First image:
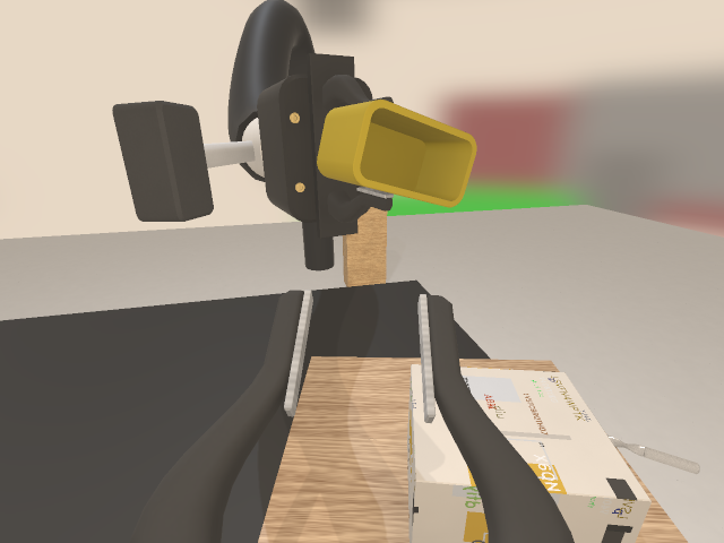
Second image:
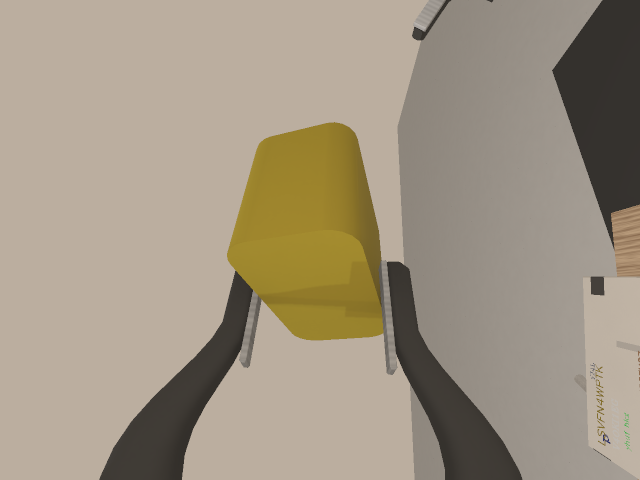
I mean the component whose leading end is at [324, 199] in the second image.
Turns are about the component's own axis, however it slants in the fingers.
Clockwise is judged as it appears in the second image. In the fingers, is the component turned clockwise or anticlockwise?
anticlockwise
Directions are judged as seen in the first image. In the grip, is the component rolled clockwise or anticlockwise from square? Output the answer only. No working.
clockwise
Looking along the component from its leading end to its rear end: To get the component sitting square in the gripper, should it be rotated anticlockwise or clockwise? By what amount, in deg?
16° anticlockwise
